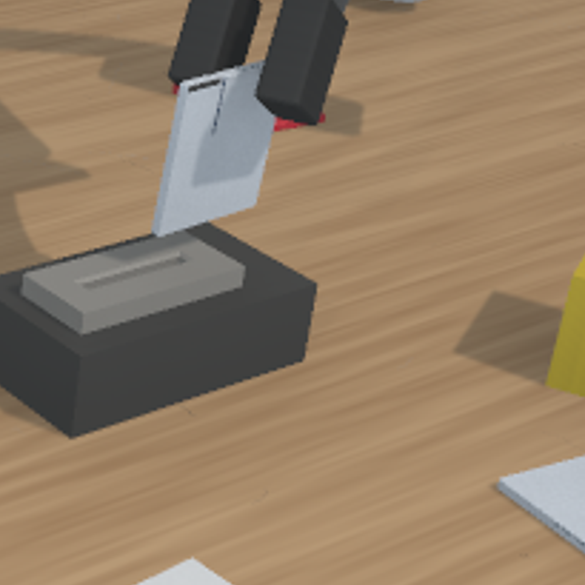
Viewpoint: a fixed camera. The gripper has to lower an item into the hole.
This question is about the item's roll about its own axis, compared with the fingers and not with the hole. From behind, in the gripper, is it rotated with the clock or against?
with

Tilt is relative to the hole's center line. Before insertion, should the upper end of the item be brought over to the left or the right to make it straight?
left

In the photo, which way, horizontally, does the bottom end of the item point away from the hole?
Left

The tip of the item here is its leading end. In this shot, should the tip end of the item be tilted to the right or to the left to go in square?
It should be tilted to the right.

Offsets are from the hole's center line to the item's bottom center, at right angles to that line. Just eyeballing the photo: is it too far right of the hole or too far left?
It's too far right.

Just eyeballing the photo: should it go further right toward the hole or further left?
It should go further left.

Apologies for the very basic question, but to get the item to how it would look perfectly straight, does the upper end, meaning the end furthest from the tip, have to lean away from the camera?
Yes

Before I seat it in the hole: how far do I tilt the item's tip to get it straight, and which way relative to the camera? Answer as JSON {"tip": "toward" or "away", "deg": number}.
{"tip": "toward", "deg": 7}

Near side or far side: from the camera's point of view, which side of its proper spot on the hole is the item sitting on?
Far side

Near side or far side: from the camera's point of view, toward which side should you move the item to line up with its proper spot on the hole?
Near side
